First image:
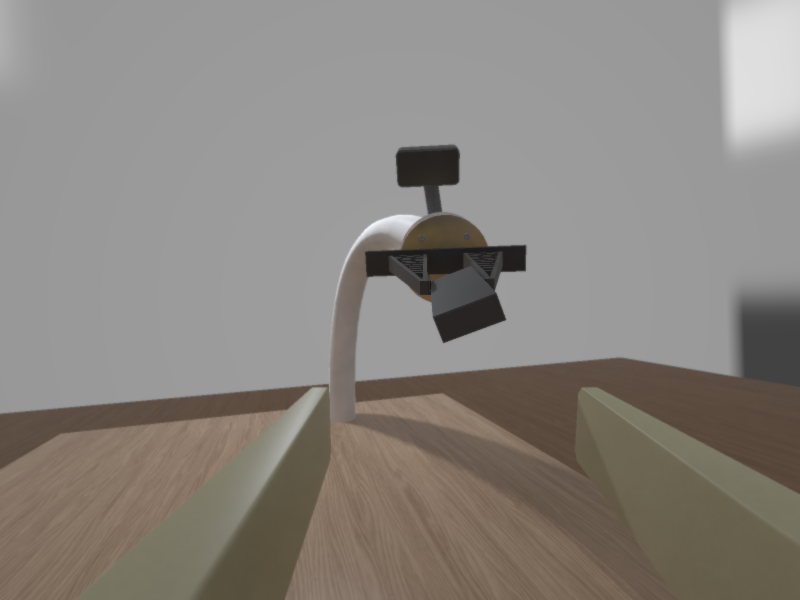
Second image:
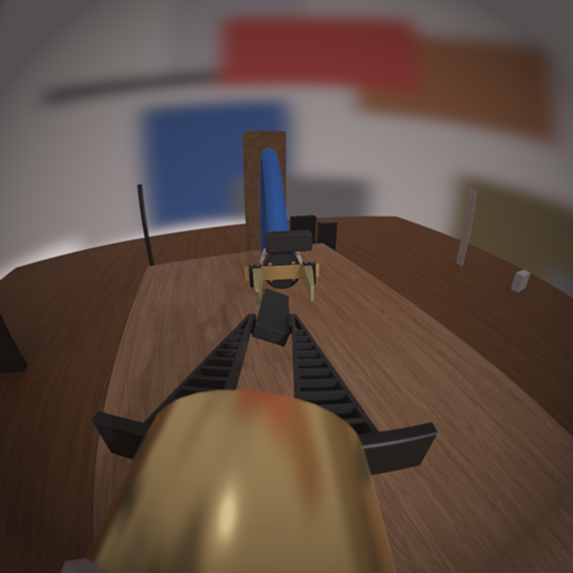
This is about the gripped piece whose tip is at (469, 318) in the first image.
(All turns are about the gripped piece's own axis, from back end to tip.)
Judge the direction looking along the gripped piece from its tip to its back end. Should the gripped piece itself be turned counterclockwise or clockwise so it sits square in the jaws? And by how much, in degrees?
20 deg clockwise
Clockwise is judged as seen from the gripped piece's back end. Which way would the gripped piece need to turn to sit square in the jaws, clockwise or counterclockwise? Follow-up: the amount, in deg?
20 deg counterclockwise
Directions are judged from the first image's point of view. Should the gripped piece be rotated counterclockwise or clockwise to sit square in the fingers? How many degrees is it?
20 deg clockwise
